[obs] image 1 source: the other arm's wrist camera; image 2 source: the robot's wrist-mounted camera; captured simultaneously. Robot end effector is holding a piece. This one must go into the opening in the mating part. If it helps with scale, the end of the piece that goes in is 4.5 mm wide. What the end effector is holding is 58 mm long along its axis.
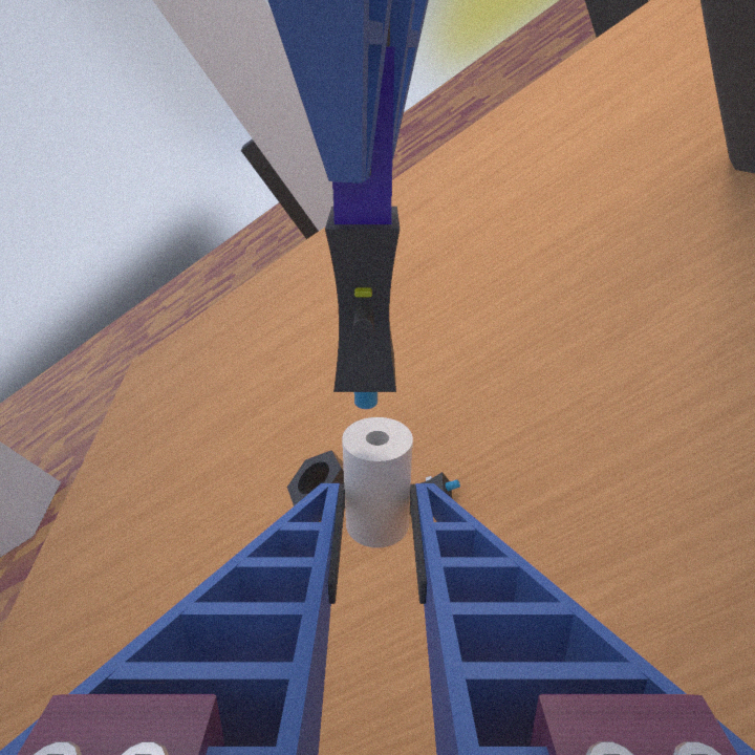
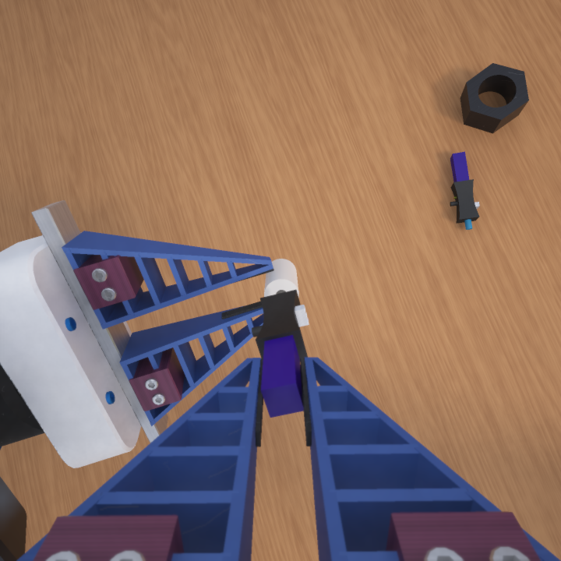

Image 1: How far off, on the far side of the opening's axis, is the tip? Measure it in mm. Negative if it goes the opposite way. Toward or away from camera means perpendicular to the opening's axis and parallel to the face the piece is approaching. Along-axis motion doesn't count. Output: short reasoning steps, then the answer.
Image 1: tip at (366, 402), opening at (377, 438)
Image 2: tip at (281, 298), opening at (281, 295)
Let g be the gap along the axis, d the offset away from image 1's camera, and s the offset to the right in image 1
s ≈ -2.2 mm
In image 1 it looks 6.7 mm out along the axis: 0.79 g + 0.62 d + 0.01 s = 6.7
In image 2 it looks 0.0 mm across the axis (right is positive): 0.97 d + 0.25 s = 0.0
Solving: g = 8.1 mm, d = 0.6 mm
So: +0.6
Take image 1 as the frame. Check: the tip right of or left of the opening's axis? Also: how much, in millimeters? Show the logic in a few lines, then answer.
Tip at (366, 402), opening at (377, 438)
Gap along the axis ≈ 8.1 mm
Pushed straight in, it lands at (366, 436)
Its miss has a component of 10.9 px left
Scale that way ≈ 4.99 px/mm
Offset = 10.9 / 4.99 = 2.2 mm
So: Left, 2.2 mm
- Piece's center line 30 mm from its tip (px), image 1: (363, 250)
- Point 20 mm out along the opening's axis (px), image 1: (377, 350)
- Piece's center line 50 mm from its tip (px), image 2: (282, 380)
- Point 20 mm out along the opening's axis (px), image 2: (281, 318)
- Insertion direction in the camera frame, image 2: [0.00, -0.39, 0.92]
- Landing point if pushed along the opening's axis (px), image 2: (281, 290)
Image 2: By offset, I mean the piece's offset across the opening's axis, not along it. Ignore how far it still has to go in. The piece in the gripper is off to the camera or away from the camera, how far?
To the camera, 2.3 mm.
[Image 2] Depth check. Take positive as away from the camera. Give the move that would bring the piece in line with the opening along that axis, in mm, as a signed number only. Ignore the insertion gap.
+2.3
